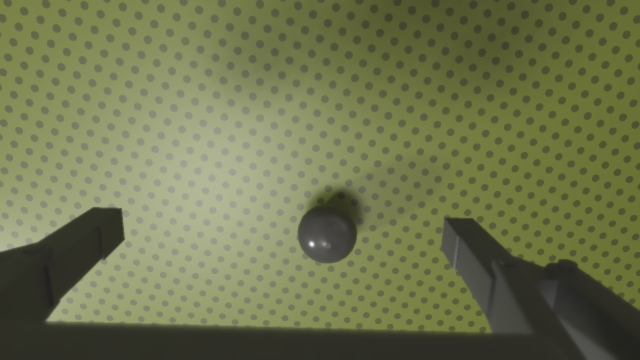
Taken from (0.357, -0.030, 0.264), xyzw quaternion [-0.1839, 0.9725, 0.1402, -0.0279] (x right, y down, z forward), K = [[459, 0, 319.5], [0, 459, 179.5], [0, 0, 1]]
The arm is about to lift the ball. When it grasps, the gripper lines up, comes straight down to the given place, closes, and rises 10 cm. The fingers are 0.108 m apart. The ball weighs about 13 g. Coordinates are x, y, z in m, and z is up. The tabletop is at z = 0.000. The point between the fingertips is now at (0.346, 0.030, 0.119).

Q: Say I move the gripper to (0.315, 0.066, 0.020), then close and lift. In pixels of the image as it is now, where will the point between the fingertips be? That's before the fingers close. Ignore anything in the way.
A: (325, 236)

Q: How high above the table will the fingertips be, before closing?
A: 0.020 m

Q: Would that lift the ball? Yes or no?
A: Yes

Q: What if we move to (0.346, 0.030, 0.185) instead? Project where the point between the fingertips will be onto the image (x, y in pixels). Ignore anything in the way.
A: (259, 355)

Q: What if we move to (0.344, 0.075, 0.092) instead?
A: (256, 298)

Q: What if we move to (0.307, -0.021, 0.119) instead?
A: (452, 131)

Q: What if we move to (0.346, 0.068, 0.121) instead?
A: (245, 325)
